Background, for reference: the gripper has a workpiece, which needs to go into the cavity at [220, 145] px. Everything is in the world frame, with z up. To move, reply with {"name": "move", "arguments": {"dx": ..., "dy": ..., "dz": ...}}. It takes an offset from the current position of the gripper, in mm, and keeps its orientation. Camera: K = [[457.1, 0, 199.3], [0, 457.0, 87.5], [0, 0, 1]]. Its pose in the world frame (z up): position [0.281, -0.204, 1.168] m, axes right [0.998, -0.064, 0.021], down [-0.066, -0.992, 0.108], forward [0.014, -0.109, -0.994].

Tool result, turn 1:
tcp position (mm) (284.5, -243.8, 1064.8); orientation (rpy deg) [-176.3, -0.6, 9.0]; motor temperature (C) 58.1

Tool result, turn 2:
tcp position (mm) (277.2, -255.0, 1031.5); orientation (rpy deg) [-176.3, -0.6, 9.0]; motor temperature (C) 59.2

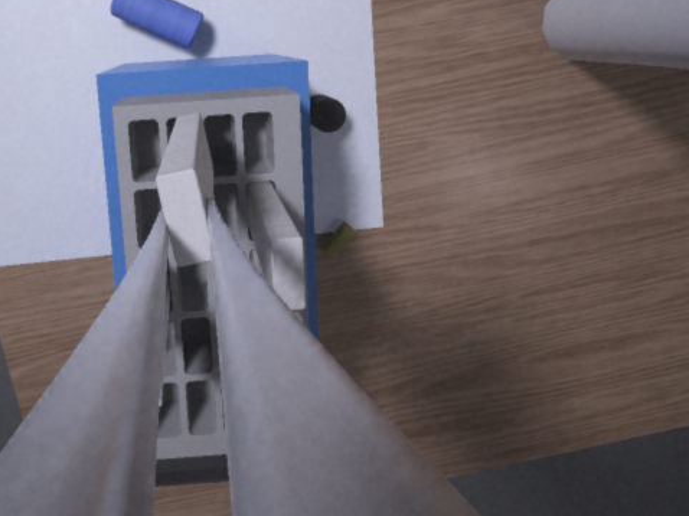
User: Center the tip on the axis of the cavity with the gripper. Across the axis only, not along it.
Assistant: {"name": "move", "arguments": {"dx": 12.4, "dy": -4.2, "dz": 0.0}}
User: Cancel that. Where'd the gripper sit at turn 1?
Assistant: (284.5, -243.8, 1064.8)
